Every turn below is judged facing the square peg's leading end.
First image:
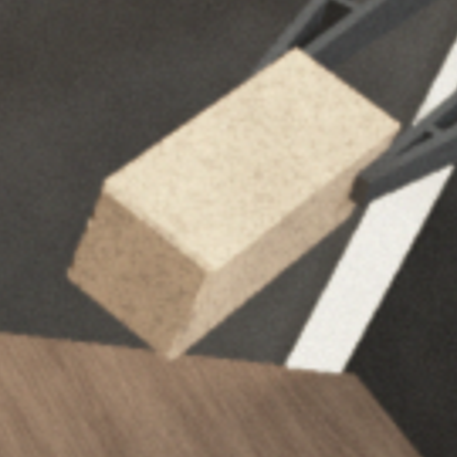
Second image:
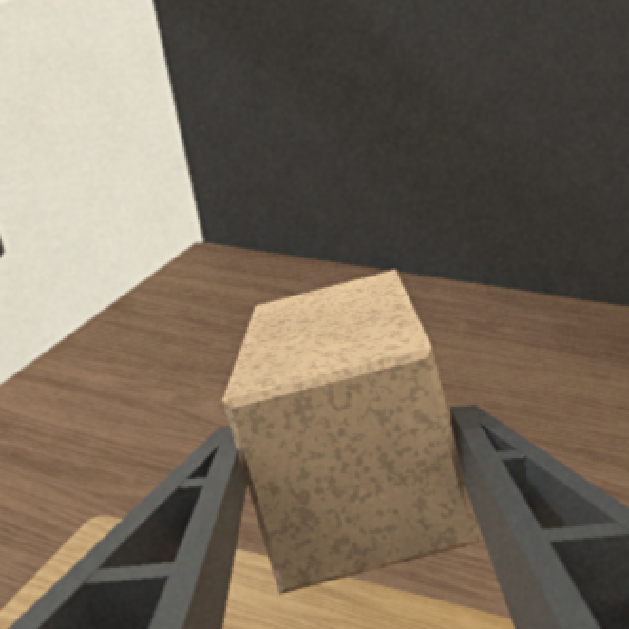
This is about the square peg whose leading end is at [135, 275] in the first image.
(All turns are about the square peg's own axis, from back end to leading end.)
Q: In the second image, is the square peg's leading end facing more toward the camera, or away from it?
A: Away
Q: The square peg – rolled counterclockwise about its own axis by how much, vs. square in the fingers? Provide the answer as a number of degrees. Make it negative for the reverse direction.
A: -10
